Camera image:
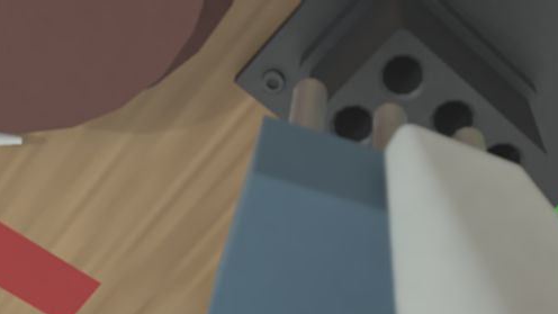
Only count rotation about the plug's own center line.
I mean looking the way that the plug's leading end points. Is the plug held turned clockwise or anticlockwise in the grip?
anticlockwise

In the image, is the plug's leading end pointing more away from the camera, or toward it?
away

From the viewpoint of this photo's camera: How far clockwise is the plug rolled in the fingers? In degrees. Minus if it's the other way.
-9
